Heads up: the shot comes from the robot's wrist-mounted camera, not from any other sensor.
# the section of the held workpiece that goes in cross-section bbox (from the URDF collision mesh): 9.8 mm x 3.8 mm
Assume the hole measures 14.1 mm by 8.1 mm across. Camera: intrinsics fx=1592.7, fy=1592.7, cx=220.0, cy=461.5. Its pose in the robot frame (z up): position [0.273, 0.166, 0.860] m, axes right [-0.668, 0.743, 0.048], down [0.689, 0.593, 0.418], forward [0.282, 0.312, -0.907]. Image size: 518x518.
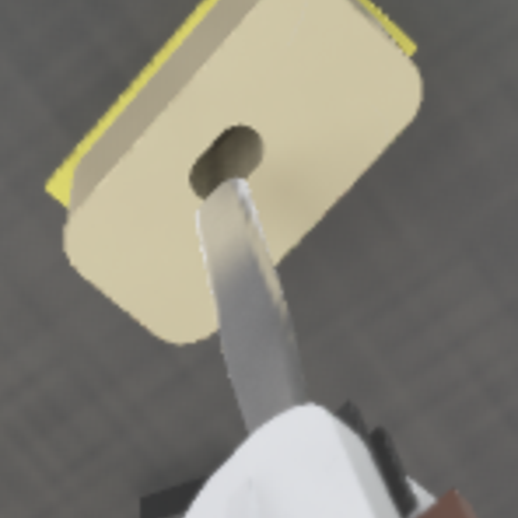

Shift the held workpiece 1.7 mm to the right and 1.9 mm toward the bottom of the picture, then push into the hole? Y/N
No. That move goes the wrong way. Roll the held workpiece 5° anticlockwise, as seen from its rear end. Shift the held workpiece 1.7 mm to the right and 1.9 mm toward the top of the picture. Then guide it straight in.

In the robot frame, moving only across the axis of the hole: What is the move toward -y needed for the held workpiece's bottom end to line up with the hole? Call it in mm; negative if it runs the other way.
0.0

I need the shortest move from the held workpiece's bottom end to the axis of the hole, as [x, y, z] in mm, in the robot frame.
[-2.5, 0.0, 0.0]

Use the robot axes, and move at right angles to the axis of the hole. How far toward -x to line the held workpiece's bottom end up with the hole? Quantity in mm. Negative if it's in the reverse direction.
2.5

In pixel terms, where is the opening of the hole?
(226, 164)

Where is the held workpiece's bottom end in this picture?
(219, 195)

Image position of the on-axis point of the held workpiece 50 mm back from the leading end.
(250, 311)

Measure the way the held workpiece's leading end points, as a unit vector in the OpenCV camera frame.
[-0.08, -0.44, 0.89]

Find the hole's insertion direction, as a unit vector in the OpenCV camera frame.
[-0.05, -0.42, 0.91]

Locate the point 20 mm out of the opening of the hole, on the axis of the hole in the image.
(233, 197)

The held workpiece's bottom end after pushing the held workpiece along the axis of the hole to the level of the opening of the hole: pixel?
(216, 175)
